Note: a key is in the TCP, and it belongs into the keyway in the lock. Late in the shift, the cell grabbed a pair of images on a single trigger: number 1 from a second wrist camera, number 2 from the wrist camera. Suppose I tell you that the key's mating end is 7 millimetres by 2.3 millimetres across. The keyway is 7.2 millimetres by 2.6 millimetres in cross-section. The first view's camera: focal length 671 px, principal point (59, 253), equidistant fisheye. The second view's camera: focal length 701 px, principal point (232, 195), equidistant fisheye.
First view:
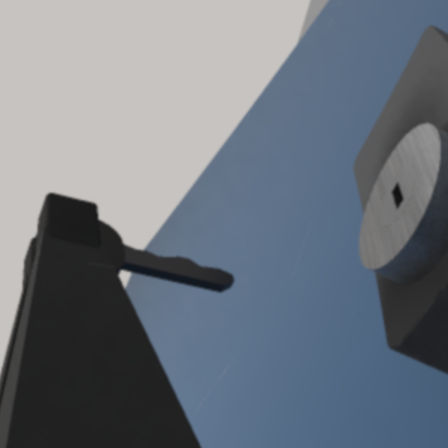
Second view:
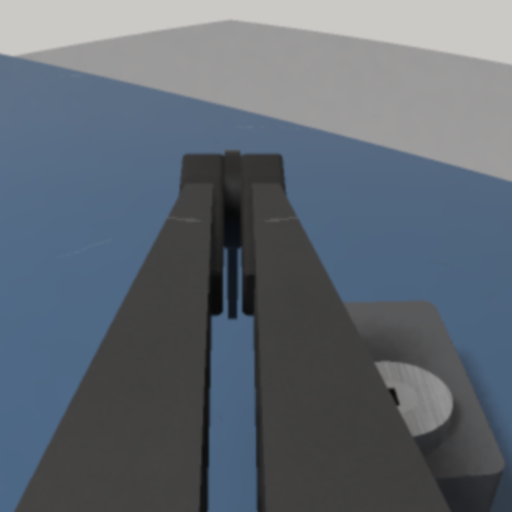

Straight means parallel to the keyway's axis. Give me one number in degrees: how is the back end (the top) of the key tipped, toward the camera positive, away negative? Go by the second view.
+16.3°
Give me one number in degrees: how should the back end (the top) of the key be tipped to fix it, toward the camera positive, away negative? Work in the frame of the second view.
-16.3°
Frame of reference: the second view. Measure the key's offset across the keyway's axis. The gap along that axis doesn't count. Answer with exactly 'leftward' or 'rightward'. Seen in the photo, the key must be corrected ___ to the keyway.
rightward
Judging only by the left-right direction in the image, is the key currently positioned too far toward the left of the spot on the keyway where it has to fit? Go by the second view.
Yes
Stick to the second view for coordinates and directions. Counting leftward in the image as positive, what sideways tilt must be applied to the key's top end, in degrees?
2.5°
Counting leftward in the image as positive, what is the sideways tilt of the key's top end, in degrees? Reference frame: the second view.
-2.5°
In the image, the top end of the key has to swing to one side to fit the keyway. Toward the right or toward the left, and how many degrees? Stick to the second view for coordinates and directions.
Toward the left, 2.5°
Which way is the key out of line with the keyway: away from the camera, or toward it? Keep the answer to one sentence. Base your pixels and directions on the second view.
It is out of line away from the camera.
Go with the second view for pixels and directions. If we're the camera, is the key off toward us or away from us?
away from us
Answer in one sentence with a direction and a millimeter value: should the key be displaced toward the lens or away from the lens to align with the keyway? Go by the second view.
It should be displaced 4.0 mm toward the lens.
